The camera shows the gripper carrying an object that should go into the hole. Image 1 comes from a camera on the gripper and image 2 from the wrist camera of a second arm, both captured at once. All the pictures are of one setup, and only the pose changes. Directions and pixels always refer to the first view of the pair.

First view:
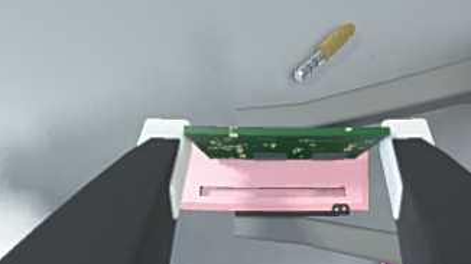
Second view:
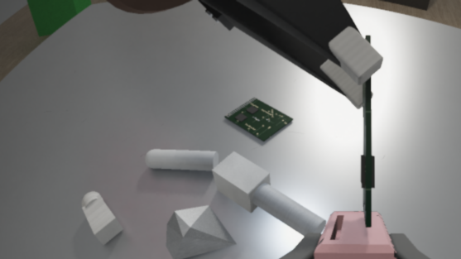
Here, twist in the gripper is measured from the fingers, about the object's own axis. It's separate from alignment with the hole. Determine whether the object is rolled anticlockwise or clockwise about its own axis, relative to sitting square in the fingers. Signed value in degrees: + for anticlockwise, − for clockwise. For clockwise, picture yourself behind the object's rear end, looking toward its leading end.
0
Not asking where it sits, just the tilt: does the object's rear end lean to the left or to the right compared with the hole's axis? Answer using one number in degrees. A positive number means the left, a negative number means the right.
-1
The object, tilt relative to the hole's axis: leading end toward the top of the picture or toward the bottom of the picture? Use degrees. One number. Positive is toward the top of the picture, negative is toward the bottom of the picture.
0
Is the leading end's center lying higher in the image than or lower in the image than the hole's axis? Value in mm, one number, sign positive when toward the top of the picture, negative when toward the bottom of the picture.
9

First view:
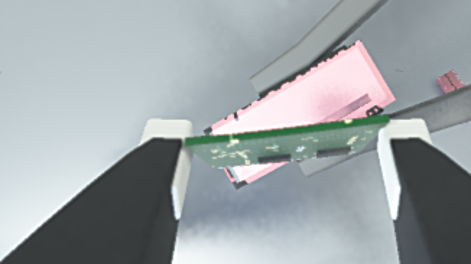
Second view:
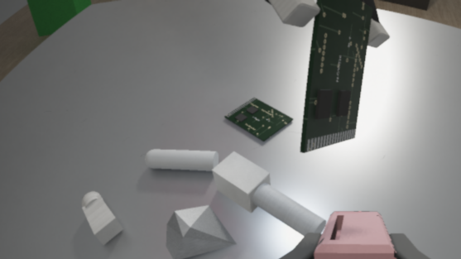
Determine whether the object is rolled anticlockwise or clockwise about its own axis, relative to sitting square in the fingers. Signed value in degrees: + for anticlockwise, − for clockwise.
7
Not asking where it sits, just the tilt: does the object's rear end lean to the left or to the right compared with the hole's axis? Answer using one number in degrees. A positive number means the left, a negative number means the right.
-7
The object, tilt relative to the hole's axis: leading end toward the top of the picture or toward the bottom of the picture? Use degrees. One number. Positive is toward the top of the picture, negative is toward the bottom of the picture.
-13
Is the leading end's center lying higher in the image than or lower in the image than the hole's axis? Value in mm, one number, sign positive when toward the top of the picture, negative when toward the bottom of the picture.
-6
